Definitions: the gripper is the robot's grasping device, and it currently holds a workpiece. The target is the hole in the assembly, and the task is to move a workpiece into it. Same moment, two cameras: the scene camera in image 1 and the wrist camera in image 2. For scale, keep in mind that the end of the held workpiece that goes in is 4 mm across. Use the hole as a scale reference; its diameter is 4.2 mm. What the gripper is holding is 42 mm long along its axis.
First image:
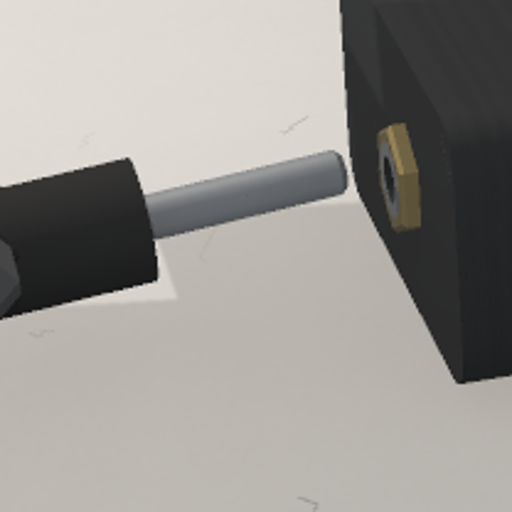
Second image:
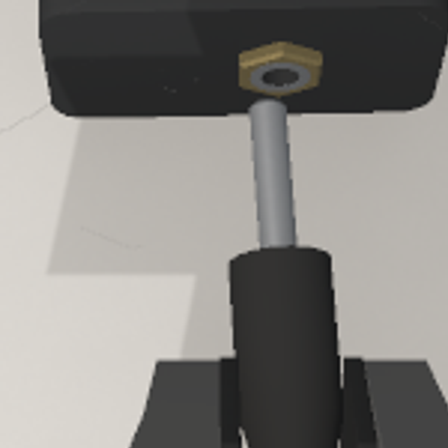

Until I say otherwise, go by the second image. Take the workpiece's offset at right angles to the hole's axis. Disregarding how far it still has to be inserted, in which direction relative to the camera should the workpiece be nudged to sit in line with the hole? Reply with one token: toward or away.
away
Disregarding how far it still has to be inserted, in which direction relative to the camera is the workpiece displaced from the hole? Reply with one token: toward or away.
toward
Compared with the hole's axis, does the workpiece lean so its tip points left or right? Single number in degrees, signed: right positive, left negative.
-2
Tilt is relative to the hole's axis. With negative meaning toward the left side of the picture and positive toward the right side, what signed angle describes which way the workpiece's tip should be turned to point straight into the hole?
+2°
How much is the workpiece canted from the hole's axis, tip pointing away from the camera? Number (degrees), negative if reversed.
-4
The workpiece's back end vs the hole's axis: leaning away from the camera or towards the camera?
away
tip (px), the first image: (344, 170)
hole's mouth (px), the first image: (389, 179)
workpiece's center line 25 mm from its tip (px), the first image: (62, 238)
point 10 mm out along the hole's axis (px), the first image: (276, 197)
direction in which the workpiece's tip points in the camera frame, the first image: [0.95, -0.21, 0.23]
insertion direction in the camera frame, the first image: [0.97, -0.13, 0.23]
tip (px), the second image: (267, 103)
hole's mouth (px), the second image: (280, 77)
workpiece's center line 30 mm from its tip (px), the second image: (288, 372)
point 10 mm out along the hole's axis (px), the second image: (283, 159)
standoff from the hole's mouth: 0.4 cm
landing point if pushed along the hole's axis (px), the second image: (266, 74)
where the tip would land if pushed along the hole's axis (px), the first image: (385, 164)
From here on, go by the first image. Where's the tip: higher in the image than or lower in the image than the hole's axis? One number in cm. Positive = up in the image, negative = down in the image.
0.1
